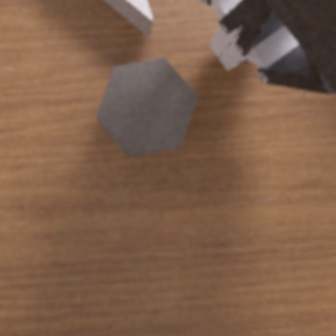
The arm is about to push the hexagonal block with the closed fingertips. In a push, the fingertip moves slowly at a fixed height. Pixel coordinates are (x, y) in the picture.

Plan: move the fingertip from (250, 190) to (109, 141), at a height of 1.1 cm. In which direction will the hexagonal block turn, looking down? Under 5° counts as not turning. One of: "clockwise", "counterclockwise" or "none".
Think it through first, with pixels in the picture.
In the picture, it goes mostly left.
The center of mass is at (145, 109).
The push's line passes below the center of mass.
Pushing left, below the center of mass, turns it clockwise.
Answer: clockwise
